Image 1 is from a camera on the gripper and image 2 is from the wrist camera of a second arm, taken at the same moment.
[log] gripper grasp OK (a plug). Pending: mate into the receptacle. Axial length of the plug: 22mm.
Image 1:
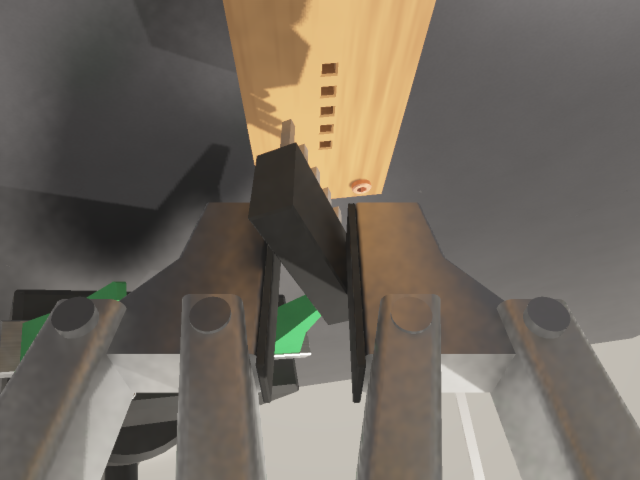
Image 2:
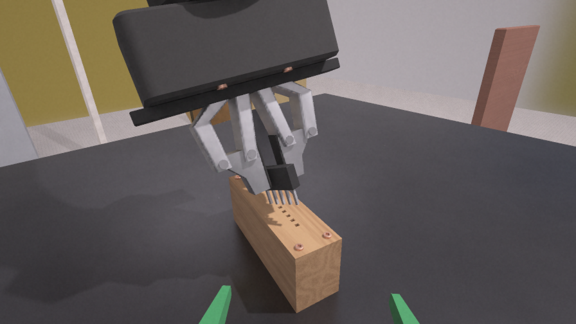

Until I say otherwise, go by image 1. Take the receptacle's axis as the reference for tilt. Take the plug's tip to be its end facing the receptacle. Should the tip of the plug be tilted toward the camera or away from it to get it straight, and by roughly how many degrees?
Toward the camera, 19°
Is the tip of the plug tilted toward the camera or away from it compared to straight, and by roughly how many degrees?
Away from the camera, 19°
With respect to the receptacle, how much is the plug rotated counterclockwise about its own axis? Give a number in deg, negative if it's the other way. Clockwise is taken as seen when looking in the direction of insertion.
23
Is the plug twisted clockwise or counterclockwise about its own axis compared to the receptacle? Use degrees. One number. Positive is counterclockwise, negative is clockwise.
23
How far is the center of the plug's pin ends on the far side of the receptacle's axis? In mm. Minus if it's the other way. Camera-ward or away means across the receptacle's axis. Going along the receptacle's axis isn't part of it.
2
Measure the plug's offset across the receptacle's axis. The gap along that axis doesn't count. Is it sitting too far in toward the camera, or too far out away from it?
Too far out away from it
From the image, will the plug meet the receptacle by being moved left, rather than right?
No
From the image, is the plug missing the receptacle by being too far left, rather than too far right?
Yes
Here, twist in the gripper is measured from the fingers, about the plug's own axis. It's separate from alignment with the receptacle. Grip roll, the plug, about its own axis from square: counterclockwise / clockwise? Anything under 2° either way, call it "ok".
Counterclockwise
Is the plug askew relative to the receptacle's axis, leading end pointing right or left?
Right
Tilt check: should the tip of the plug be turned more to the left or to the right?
left
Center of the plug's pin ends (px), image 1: (314, 170)
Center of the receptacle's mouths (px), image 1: (326, 111)
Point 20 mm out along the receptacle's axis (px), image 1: (342, 213)
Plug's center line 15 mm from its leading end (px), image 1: (313, 235)
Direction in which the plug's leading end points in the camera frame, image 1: [0.00, -0.74, 0.67]
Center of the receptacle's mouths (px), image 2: (287, 215)
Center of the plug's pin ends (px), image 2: (283, 204)
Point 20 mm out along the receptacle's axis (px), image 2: (287, 186)
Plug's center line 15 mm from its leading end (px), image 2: (276, 179)
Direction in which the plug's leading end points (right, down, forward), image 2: [0.29, 0.93, 0.21]
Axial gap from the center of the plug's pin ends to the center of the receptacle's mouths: 10 mm
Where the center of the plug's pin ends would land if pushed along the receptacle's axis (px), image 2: (284, 219)
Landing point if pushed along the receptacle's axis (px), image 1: (307, 120)
